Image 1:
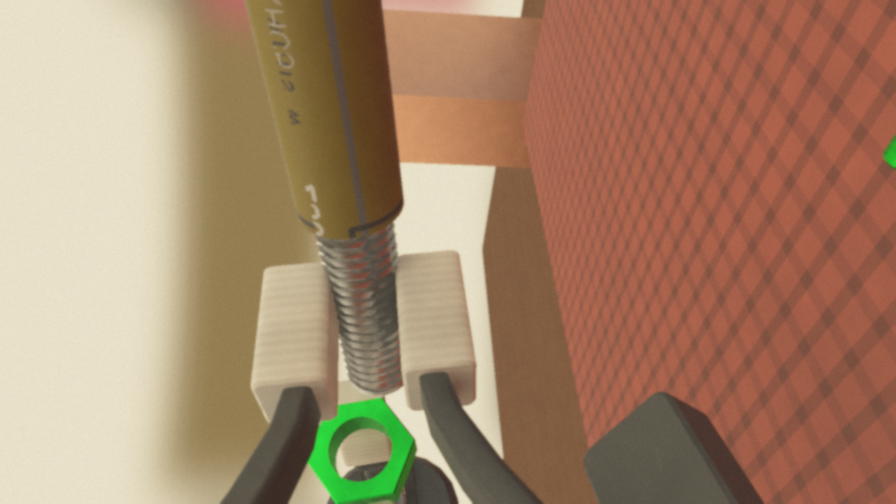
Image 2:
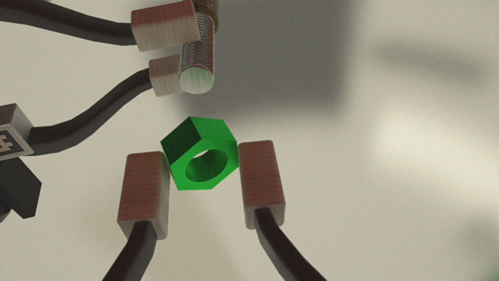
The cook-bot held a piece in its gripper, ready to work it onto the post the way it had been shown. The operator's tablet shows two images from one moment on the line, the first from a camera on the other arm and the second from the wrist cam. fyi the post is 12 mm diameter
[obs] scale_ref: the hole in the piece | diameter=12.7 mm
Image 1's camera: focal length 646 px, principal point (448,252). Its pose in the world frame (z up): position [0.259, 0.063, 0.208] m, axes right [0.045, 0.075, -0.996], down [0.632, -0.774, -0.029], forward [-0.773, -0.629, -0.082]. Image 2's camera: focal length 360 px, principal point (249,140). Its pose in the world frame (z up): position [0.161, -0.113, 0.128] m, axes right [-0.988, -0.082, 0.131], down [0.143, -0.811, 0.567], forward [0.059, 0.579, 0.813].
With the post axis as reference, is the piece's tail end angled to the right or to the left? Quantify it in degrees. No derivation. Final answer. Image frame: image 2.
Right, 21°
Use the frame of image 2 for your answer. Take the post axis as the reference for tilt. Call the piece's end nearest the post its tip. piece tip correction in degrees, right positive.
21
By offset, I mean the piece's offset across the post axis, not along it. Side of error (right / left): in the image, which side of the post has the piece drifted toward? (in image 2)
Right
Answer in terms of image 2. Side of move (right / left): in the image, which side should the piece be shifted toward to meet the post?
Left
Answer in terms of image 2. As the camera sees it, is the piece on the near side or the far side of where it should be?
the far side
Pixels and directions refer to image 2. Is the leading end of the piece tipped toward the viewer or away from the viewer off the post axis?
Away
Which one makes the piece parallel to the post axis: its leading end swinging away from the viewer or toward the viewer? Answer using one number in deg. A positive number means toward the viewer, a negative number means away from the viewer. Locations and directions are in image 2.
5
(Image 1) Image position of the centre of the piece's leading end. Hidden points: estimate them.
(360,448)
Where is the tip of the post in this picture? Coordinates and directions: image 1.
(380,371)
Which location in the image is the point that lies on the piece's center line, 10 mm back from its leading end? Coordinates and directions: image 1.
(366,458)
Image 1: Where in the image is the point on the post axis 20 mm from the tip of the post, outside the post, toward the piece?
(392,437)
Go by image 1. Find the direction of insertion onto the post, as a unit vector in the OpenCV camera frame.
[-0.05, -0.77, -0.63]
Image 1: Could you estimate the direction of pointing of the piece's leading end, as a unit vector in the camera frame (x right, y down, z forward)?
[-0.01, -0.48, -0.88]
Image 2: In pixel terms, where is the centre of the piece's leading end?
(194,142)
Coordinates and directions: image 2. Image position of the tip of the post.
(196,81)
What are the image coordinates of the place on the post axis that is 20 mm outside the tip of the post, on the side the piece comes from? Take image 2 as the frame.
(193,124)
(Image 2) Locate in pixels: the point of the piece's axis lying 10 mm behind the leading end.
(206,165)
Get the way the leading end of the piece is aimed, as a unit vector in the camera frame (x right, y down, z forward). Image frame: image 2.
[-0.43, -0.64, 0.63]
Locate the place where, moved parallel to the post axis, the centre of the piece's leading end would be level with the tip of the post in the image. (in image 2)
(197,96)
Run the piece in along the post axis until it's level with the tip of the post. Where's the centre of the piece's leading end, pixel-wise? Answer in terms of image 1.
(343,379)
